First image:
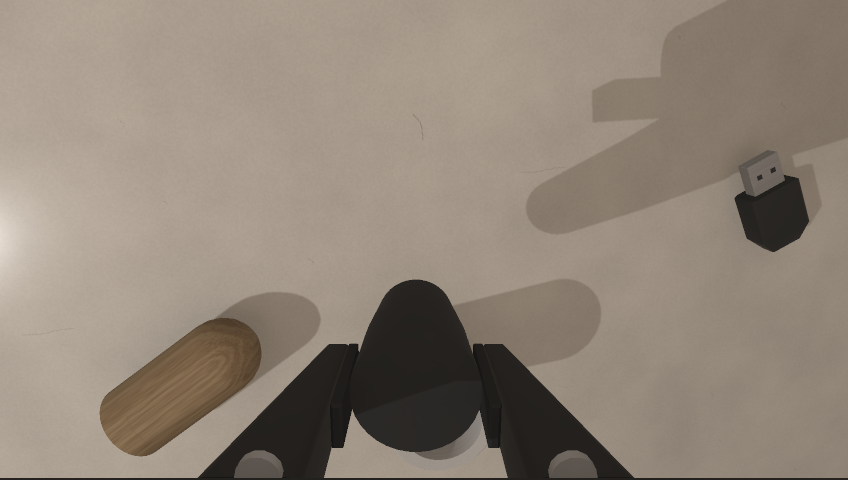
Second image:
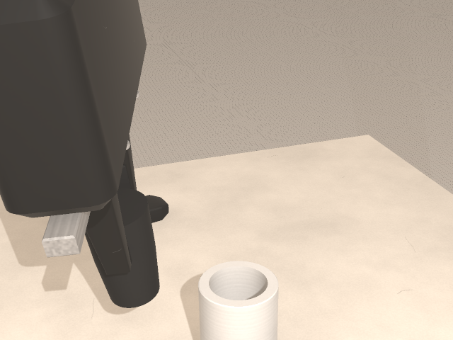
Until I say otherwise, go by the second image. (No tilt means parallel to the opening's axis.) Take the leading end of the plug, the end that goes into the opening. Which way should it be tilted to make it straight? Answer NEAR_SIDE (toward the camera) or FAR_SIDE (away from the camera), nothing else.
NEAR_SIDE
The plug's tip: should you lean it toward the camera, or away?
toward
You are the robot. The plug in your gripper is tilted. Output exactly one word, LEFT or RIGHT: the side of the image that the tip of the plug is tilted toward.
RIGHT
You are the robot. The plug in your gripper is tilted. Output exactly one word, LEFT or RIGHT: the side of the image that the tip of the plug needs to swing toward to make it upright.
LEFT
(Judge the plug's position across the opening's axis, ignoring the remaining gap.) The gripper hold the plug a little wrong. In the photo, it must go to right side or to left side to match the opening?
Right side
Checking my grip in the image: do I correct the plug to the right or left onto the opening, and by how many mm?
Right, 40.4 mm
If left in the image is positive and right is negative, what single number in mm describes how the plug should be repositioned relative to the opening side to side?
-40.4 mm
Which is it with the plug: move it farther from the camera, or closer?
Move it farther from the camera, 6.6 mm.
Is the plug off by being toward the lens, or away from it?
Toward the lens, 6.6 mm.
